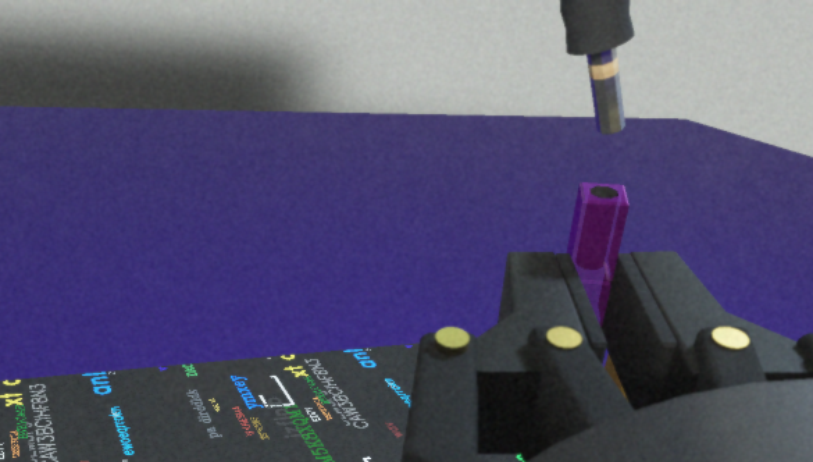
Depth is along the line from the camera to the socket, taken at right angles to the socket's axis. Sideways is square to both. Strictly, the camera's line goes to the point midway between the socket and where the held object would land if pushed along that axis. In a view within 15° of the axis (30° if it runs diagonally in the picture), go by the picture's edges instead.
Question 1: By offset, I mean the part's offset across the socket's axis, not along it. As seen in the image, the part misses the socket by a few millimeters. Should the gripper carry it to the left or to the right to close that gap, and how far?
To the right, 0.9 mm
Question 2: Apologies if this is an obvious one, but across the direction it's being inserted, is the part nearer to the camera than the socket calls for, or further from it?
nearer
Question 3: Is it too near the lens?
Yes
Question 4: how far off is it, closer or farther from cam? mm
closer, 3.2 mm
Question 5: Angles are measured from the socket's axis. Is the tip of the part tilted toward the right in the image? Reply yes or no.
yes
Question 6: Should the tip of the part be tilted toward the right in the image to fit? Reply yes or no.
no
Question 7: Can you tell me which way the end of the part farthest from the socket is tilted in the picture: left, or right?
Left
